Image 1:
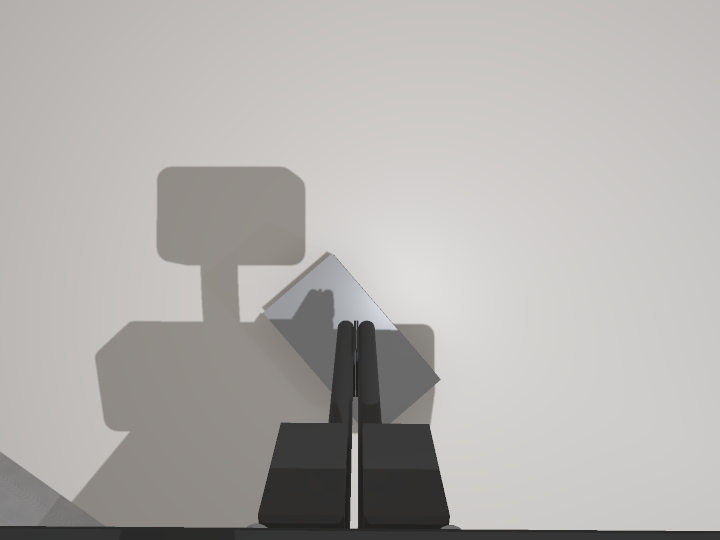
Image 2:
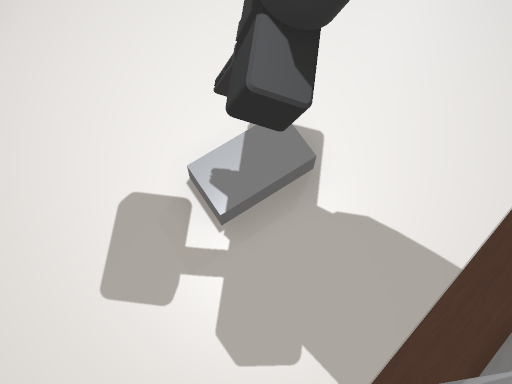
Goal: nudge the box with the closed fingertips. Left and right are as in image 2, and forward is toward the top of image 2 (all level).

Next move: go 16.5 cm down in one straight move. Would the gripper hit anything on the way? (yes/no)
yes
